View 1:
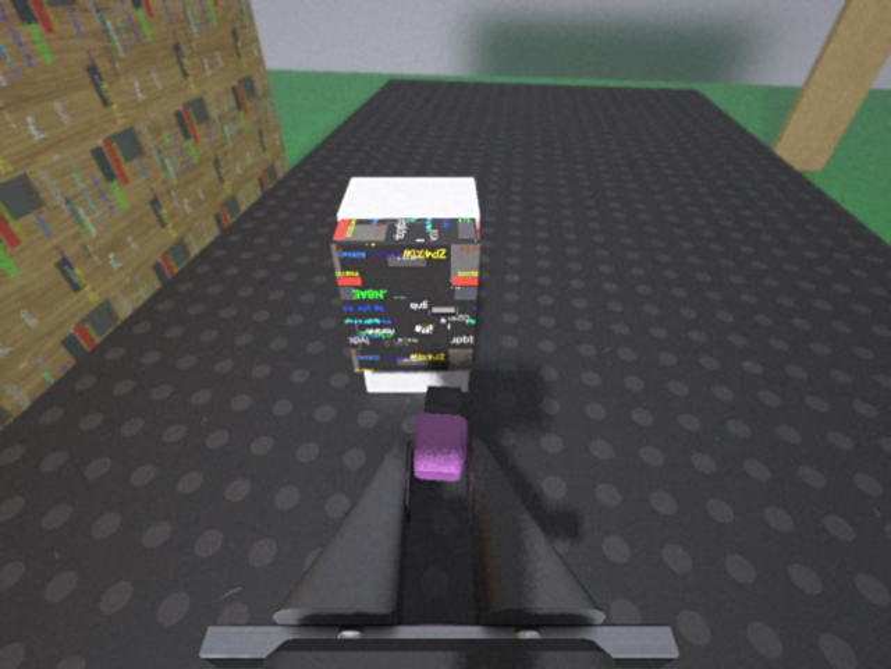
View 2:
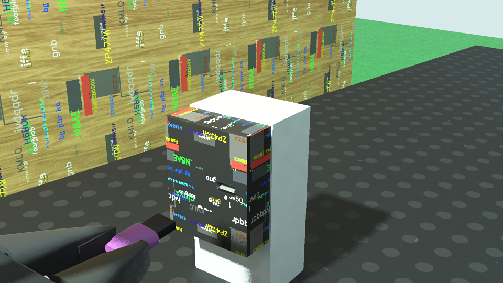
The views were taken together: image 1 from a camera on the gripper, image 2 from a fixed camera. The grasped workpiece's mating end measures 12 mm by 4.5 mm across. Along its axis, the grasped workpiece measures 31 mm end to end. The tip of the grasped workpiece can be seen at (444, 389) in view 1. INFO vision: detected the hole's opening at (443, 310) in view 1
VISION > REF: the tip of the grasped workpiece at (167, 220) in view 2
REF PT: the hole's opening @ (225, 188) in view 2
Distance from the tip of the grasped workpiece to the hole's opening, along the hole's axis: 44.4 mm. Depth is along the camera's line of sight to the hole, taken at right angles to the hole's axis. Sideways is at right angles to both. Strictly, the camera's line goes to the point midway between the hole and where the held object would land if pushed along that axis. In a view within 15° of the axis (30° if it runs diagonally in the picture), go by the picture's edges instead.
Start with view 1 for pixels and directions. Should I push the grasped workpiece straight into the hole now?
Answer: Not yet. Tilt the grasped workpiece's tail end 4 degrees to the right and 6 degrees nearer to the camera, pivoting on its tip. Shift the grasped workpiece 0.7 mm further from the camera. Then push it straight in.
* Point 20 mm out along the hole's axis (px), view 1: (443, 342)
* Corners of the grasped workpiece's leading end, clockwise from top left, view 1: (426, 384), (461, 386), (461, 394), (427, 392)
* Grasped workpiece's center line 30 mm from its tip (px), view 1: (437, 472)
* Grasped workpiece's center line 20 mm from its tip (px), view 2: (134, 241)
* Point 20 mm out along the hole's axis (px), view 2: (201, 202)
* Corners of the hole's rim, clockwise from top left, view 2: (216, 181), (235, 187), (235, 195), (216, 189)
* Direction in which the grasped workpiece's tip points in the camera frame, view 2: [0.64, -0.38, 0.67]
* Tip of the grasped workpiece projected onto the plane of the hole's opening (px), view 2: (225, 187)
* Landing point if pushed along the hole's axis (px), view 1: (443, 309)
